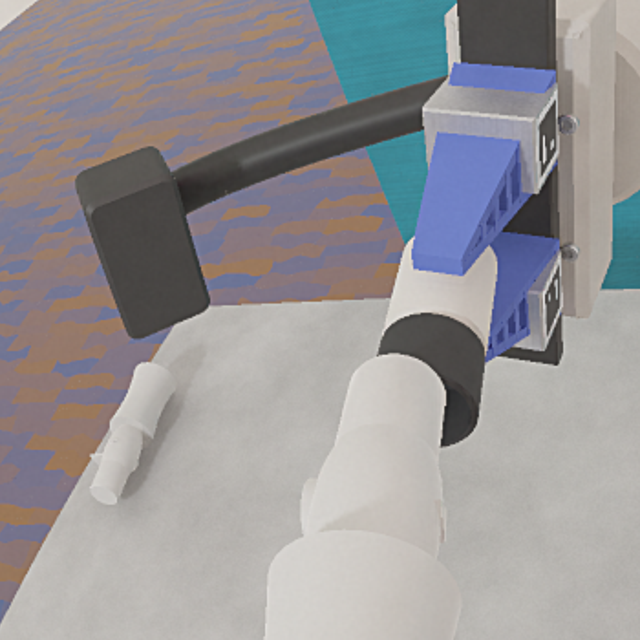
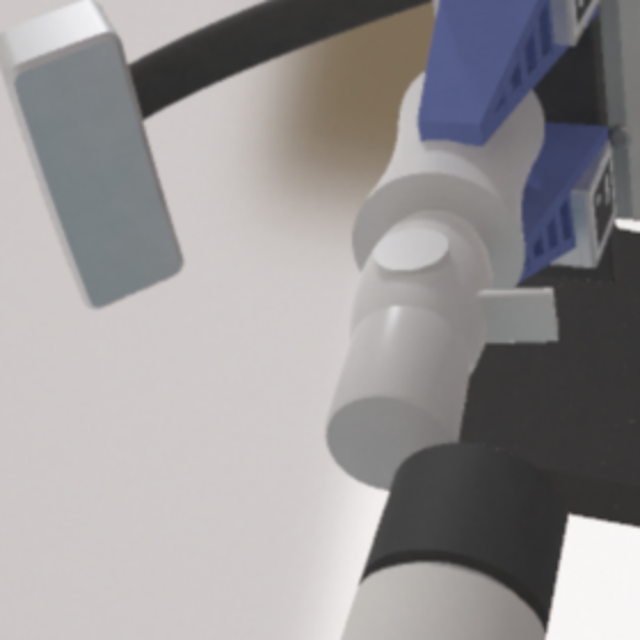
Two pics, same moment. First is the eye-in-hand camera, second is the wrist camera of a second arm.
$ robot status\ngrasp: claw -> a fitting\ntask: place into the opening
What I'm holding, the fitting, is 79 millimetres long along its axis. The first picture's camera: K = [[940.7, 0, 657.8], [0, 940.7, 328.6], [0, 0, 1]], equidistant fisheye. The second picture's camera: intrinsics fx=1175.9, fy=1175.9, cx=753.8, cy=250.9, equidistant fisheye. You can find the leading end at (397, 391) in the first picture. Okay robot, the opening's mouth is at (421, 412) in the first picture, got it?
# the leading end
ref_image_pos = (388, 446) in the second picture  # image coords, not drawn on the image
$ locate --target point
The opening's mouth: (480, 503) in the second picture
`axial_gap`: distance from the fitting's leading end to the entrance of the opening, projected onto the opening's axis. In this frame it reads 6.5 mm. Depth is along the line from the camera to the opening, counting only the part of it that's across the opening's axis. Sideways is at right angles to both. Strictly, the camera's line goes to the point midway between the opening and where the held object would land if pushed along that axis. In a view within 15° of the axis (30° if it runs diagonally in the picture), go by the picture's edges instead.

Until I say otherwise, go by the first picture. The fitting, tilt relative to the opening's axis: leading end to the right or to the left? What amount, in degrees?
Left, 1°

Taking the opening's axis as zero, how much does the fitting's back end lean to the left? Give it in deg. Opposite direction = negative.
-1

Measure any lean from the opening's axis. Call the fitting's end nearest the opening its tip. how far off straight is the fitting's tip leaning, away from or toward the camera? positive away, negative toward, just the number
+7°

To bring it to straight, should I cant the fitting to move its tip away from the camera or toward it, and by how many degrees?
Tip toward the camera, 7°

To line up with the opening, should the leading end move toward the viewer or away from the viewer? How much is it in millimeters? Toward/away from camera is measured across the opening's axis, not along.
Away, 11 mm

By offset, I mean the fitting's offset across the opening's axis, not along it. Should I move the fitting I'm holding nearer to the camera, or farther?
I should move it farther.

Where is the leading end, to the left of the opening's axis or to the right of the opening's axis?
Left

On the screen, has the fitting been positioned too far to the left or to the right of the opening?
It has been positioned too far to the left.

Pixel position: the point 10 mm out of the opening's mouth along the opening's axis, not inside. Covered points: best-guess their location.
(414, 457)

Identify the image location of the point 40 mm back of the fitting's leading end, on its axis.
(364, 593)

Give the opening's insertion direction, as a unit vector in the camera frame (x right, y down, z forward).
[-0.05, -0.67, 0.74]

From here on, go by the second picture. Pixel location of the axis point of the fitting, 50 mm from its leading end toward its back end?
(447, 214)

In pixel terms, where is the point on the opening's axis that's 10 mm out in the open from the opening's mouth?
(497, 438)

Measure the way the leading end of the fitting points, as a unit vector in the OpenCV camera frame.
[0.08, 0.54, -0.84]

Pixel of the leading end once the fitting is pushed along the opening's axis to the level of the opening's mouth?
(373, 488)

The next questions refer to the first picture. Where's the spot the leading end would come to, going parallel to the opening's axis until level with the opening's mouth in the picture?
(403, 362)

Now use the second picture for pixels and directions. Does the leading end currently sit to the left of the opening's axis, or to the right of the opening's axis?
Left

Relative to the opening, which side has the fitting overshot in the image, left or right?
Left
